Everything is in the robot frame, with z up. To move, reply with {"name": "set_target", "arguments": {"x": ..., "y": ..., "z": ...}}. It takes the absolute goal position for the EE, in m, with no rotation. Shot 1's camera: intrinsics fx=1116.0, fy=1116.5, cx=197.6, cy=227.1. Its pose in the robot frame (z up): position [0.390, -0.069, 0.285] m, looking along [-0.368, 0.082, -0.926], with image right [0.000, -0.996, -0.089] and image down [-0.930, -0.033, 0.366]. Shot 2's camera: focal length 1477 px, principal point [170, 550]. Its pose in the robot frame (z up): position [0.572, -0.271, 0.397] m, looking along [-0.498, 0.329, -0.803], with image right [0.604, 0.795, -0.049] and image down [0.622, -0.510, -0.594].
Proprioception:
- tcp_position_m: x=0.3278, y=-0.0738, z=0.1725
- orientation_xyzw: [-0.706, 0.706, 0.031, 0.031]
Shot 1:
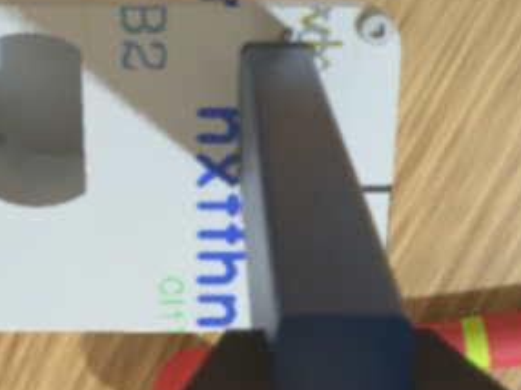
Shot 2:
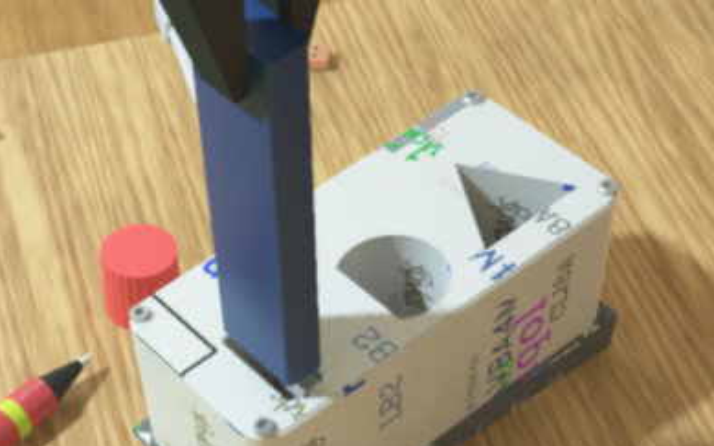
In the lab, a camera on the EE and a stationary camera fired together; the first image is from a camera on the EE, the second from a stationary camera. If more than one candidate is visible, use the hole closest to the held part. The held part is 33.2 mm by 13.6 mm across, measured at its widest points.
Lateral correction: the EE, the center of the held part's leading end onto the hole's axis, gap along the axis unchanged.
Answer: {"name": "set_target", "arguments": {"x": 0.3277, "y": -0.0738, "z": 0.1725}}

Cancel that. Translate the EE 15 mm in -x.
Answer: {"name": "set_target", "arguments": {"x": 0.3128, "y": -0.0738, "z": 0.1725}}
